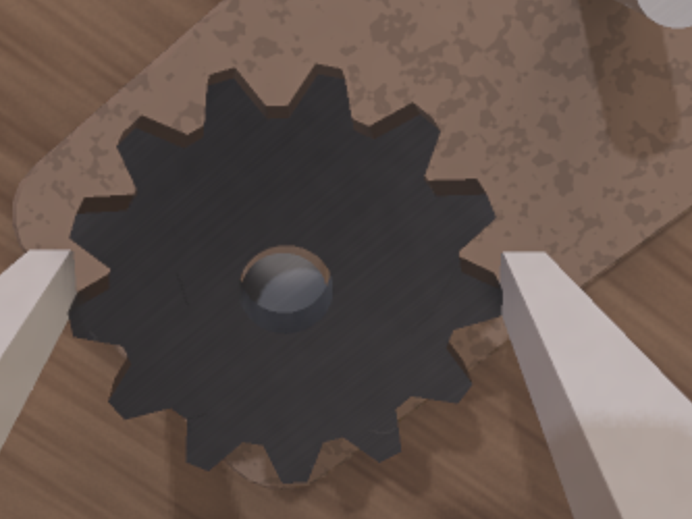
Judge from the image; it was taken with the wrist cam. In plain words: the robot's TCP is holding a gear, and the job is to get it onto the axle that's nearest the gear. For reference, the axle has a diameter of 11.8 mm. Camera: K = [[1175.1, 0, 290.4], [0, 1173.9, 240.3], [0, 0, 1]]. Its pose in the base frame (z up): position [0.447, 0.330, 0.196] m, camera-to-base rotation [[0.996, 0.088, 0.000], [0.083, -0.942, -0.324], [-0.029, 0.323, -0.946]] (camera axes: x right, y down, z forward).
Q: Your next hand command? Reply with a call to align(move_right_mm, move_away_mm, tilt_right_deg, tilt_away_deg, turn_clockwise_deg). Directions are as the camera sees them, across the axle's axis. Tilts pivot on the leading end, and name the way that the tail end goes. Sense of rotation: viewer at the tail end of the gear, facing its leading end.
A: align(0.1, 4.4, -3, 0, 0)
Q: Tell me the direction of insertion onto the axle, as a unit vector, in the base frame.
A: [0.00, 0.00, -1.00]
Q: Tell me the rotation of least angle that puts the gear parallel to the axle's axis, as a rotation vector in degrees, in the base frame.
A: [0, -3, 0]
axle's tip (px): [283, 293]
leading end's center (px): [284, 270]
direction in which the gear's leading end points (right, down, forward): [-0.02, -0.32, 0.95]
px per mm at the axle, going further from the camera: 6.8
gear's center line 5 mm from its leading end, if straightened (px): [283, 284]
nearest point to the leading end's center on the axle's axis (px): [282, 301]
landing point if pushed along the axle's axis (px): [285, 264]
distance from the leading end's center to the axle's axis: 0.0044 m
